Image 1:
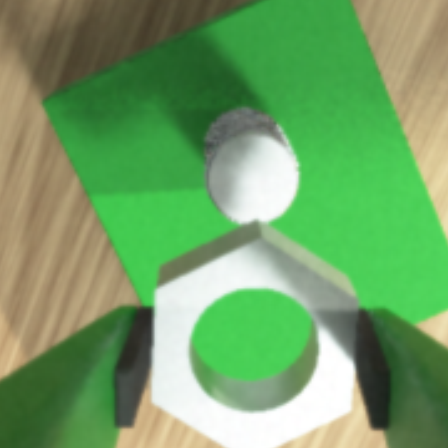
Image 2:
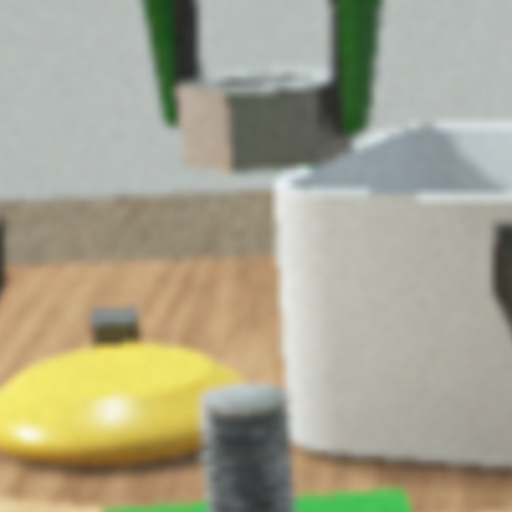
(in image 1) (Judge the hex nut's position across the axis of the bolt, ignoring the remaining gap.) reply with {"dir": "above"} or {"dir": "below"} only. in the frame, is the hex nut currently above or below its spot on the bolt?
{"dir": "below"}
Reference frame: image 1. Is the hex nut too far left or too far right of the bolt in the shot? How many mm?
Left, 1.9 mm
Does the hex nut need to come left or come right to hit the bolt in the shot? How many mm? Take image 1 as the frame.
Right, 1.9 mm
